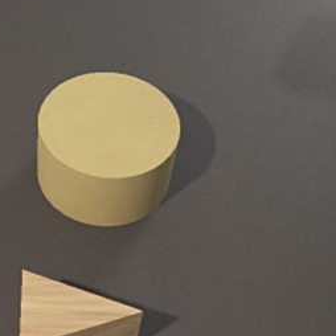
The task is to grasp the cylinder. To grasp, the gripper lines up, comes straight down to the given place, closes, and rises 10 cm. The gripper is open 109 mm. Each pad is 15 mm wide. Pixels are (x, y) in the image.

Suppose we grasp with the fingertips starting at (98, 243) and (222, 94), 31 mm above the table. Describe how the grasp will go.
It slips out as the fingers close.
